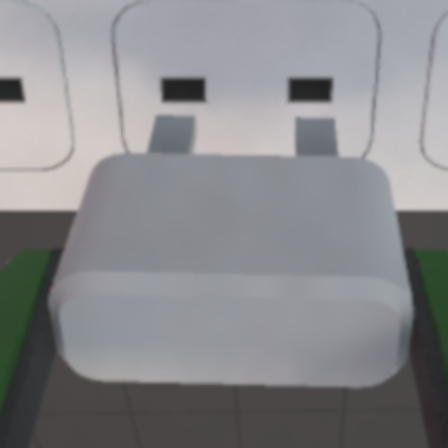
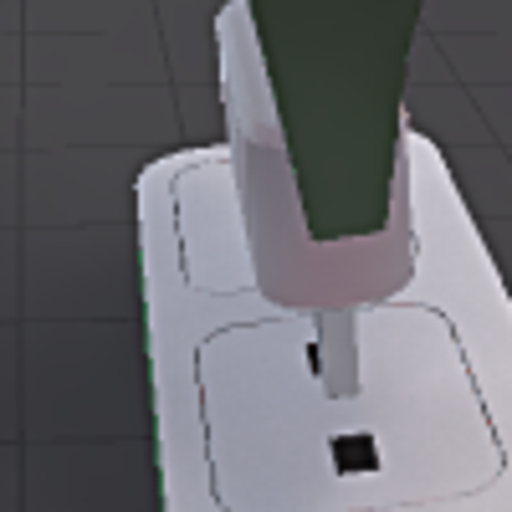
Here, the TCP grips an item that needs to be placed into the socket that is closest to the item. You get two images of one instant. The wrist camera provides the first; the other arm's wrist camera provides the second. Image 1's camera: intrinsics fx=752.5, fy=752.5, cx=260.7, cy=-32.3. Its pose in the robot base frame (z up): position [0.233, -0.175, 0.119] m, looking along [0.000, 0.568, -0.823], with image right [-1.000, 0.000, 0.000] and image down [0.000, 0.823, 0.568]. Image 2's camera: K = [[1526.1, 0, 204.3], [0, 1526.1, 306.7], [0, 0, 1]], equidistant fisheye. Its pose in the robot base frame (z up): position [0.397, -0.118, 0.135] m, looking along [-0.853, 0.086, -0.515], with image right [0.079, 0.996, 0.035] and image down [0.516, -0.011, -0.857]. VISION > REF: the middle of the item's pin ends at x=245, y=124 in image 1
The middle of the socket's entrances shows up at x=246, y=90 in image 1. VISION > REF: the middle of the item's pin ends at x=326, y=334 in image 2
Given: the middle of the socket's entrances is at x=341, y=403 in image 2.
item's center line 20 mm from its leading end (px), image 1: x=238, y=216
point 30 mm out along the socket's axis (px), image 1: x=243, y=218
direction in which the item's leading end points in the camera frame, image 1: [0.03, -0.44, 0.90]
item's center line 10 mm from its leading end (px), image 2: x=320, y=267
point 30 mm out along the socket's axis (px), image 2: x=326, y=200
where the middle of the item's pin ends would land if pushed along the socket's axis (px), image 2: x=331, y=404
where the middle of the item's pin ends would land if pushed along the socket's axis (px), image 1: x=246, y=84
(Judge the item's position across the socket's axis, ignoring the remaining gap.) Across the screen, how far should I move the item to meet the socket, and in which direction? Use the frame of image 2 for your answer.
1 mm to the right
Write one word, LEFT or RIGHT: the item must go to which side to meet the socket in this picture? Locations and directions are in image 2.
RIGHT
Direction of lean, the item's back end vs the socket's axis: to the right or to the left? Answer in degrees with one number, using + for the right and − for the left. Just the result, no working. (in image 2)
0
